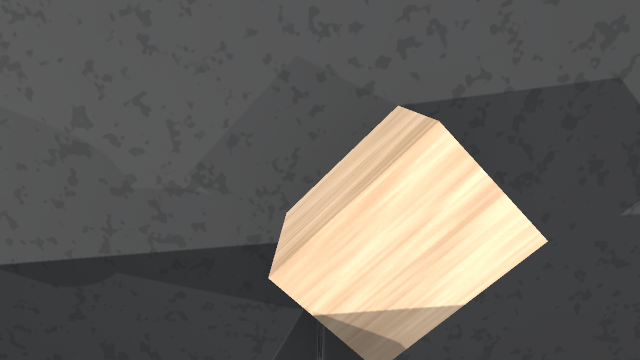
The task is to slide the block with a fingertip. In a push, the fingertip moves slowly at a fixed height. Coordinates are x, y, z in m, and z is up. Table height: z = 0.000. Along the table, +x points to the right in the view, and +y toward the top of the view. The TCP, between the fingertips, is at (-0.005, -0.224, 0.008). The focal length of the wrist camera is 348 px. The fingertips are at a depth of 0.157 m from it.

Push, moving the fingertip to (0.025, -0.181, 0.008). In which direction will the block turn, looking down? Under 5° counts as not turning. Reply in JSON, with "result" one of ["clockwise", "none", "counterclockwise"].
{"result": "counterclockwise"}

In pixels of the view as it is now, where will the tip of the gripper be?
(392, 228)
